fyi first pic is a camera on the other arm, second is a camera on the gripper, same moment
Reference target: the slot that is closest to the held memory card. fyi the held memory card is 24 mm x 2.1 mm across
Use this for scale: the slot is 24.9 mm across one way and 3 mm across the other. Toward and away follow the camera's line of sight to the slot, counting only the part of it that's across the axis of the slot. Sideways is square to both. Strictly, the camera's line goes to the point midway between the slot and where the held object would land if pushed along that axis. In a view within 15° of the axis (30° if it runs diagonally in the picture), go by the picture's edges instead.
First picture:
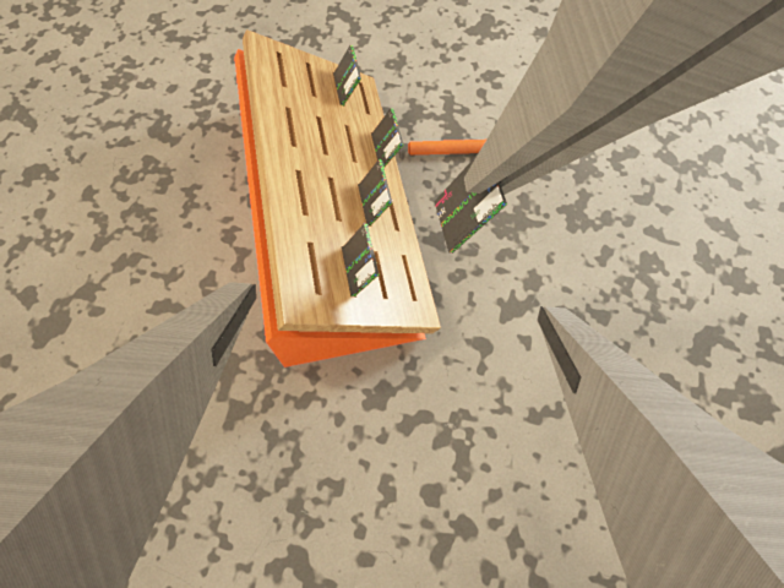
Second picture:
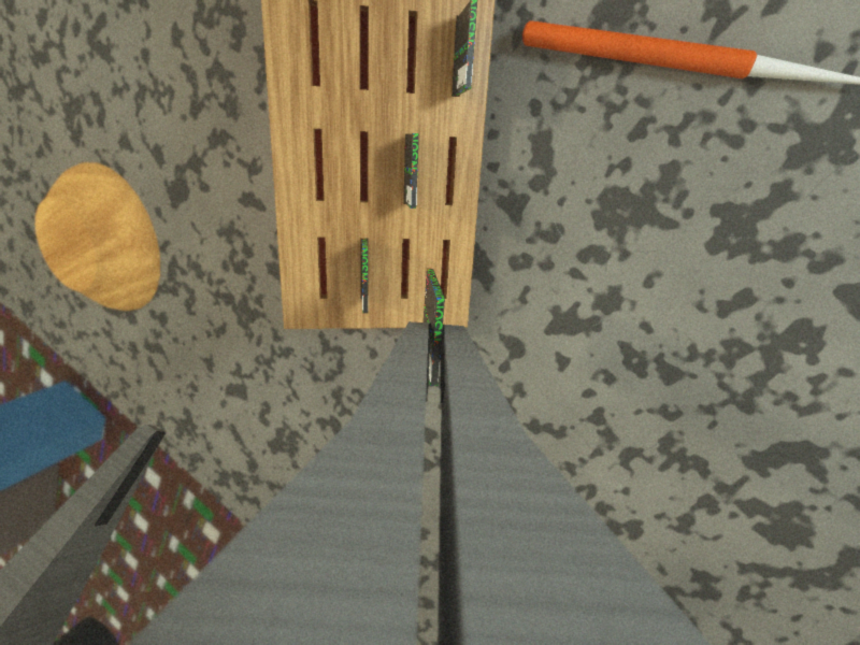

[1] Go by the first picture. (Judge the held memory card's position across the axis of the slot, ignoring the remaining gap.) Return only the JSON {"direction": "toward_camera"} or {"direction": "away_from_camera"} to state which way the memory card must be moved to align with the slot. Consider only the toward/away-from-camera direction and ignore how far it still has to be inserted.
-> {"direction": "toward_camera"}
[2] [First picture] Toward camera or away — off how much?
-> 1.6 mm away from the camera.
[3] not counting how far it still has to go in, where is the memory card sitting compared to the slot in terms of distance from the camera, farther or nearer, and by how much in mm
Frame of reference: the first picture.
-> farther, 1.6 mm
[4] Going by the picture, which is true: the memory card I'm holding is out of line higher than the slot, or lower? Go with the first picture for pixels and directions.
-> lower
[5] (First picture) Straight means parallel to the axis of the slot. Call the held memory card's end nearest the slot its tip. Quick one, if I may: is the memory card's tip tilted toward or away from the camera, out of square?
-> Away
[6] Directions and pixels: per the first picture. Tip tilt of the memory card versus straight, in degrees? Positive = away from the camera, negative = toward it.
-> +3.0°
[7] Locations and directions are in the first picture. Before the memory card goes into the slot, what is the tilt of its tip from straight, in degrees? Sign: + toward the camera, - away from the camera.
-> -3.0°
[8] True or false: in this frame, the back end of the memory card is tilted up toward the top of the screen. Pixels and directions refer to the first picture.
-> True
